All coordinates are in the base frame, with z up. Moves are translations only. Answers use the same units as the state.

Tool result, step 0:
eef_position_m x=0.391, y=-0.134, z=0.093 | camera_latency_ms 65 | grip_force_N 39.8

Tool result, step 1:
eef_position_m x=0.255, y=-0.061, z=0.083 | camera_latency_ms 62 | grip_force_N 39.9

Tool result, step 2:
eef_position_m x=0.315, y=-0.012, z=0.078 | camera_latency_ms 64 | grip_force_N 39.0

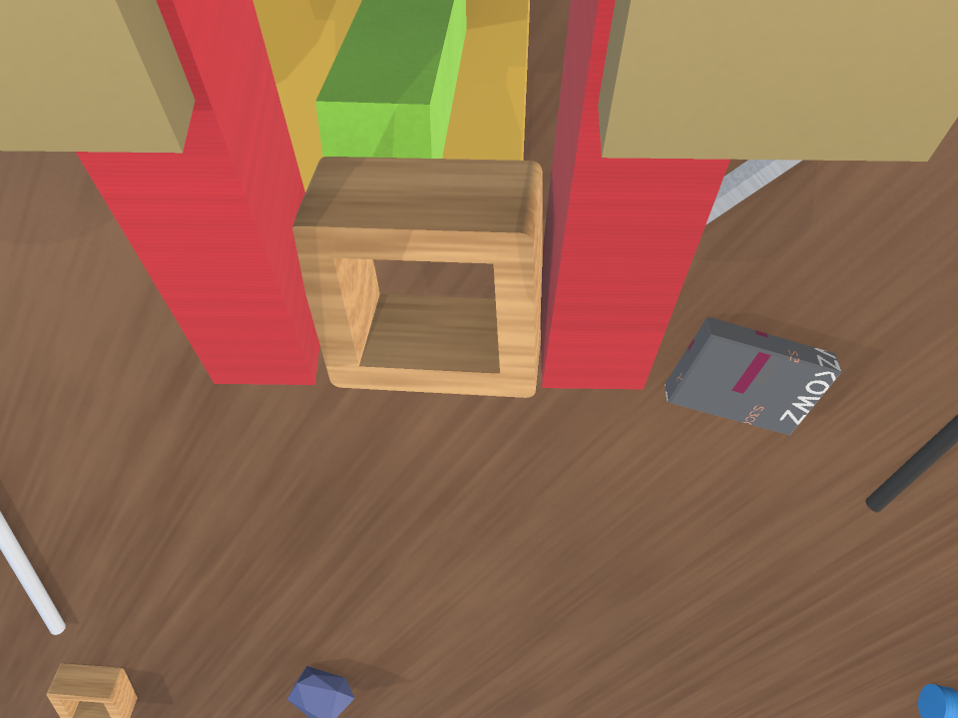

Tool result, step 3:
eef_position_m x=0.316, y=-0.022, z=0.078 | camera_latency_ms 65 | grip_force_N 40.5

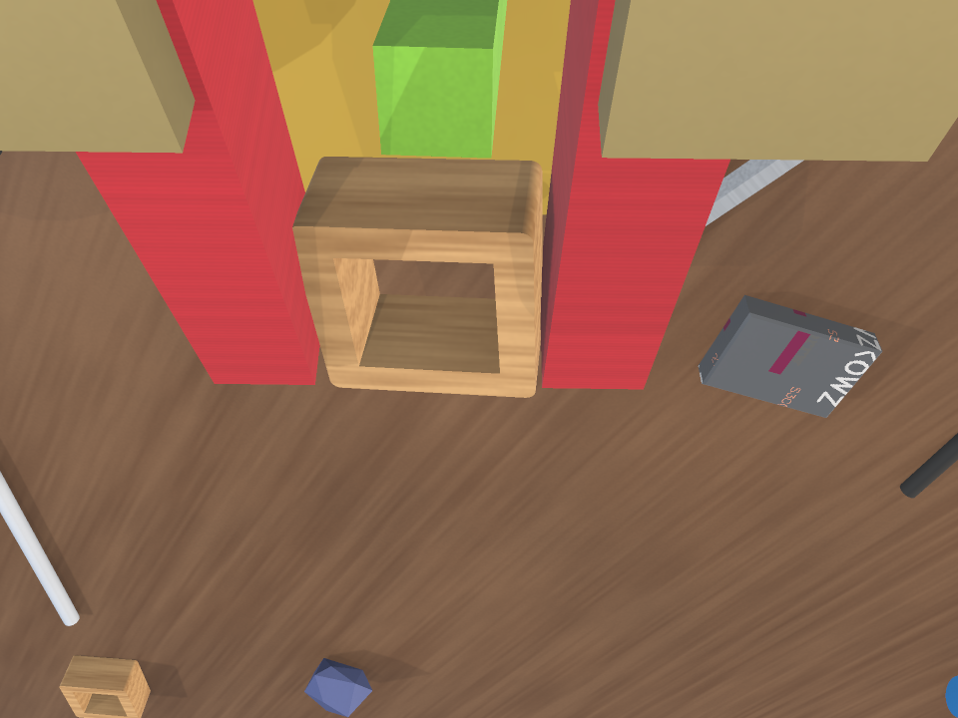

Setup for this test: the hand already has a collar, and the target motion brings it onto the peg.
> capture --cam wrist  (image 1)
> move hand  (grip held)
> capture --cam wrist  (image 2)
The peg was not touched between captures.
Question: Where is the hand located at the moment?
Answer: x=0.316, y=-0.022, z=0.078

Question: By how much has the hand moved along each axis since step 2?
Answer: x=0.001, y=-0.010, z=0.000

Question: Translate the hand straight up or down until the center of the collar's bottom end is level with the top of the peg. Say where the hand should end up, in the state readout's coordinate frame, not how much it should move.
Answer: x=0.316, y=-0.022, z=0.071
